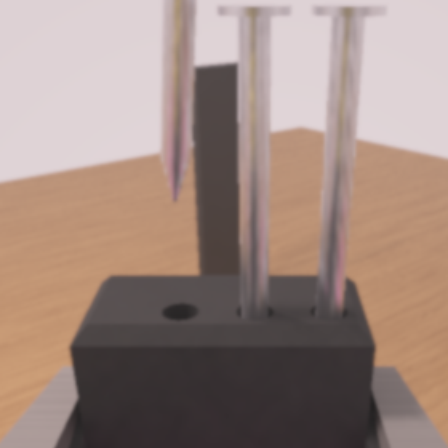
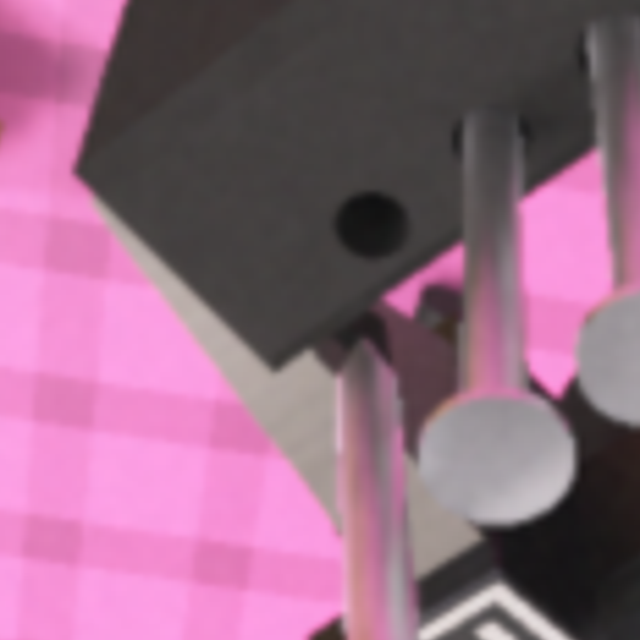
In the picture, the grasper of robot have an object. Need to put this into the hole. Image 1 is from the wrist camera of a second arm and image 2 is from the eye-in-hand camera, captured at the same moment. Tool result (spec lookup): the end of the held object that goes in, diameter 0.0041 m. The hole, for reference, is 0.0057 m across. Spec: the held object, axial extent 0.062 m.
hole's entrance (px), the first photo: (180, 311)
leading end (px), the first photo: (174, 201)
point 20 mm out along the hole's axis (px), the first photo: (171, 180)
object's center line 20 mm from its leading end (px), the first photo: (178, 41)
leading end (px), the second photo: (363, 342)
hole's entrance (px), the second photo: (372, 225)
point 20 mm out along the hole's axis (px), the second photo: (361, 369)
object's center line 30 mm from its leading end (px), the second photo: (380, 594)
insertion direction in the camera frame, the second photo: [0.00, -0.63, 0.78]
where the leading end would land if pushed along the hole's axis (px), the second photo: (372, 221)
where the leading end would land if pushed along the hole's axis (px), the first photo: (182, 310)
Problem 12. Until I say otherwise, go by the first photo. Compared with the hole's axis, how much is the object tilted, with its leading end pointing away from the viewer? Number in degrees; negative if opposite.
1
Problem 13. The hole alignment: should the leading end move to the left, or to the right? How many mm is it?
left, 0.2 mm
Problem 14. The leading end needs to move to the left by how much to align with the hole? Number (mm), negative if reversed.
0.2
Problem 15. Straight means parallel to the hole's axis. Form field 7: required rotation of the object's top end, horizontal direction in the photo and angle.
Left, 5°
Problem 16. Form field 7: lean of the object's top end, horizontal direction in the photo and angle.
Right, 5°
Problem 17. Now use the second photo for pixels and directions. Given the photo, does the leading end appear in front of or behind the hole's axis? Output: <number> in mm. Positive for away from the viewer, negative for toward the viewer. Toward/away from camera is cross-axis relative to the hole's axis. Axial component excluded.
-0.3
